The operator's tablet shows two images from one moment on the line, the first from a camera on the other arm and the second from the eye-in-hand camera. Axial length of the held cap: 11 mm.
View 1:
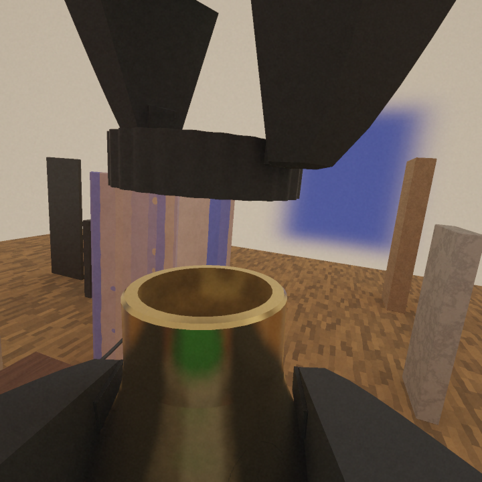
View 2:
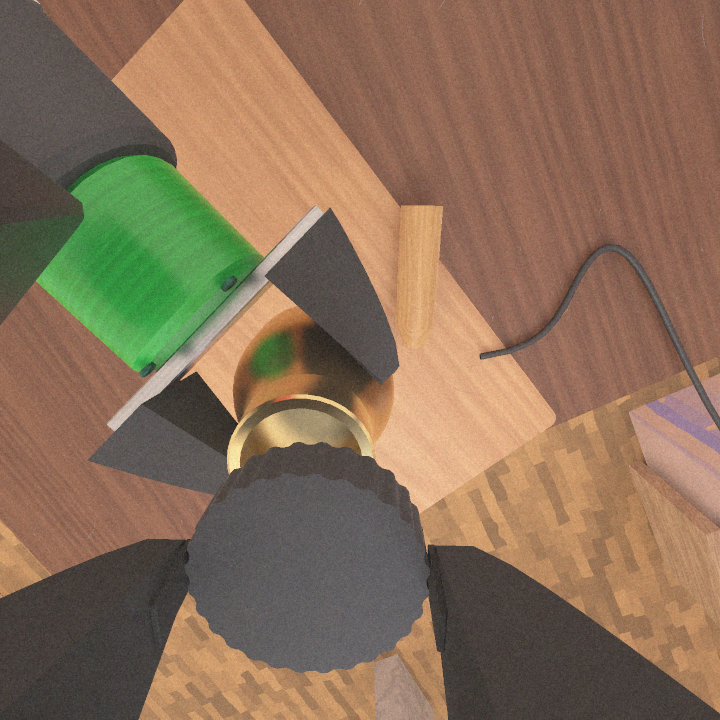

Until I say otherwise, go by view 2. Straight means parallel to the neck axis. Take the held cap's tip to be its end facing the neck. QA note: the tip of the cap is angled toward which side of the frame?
Right

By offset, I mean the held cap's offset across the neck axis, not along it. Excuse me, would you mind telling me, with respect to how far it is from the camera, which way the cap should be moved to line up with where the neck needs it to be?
Nearer the camera

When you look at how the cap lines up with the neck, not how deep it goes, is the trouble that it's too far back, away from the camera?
Yes

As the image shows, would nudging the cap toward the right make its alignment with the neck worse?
Yes
